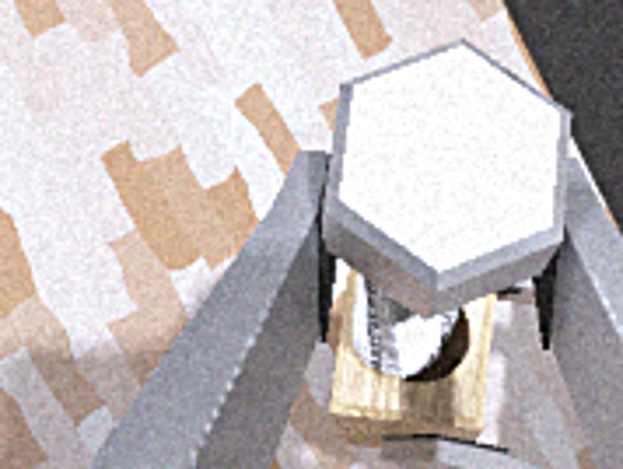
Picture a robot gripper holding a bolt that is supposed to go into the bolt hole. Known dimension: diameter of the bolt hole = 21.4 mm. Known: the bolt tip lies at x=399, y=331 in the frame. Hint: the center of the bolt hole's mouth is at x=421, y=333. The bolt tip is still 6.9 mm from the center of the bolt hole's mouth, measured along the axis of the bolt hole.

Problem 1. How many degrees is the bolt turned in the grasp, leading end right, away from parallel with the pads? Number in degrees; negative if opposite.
-4
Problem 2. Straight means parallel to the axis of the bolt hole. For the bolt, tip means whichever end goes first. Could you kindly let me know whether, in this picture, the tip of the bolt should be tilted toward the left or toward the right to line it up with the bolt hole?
The tip should be tilted toward the right.
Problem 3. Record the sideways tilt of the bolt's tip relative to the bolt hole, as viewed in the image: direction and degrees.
Left, 4°
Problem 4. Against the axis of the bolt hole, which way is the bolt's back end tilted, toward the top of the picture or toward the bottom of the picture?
Up
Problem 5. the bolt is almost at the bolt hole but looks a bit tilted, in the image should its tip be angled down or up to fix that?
its tip should be angled up.
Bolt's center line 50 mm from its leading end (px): x=419, y=264
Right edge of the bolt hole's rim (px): x=471, y=334
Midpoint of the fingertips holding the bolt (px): x=436, y=214
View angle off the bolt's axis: 14 degrees
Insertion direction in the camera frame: [-0.01, 0.25, 0.97]
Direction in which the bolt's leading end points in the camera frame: [-0.08, 0.29, 0.95]
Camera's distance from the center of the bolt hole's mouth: 25.7 cm
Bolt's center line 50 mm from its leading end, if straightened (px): x=398, y=274
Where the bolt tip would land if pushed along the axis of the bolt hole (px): x=399, y=337
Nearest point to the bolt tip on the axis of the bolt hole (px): x=422, y=327
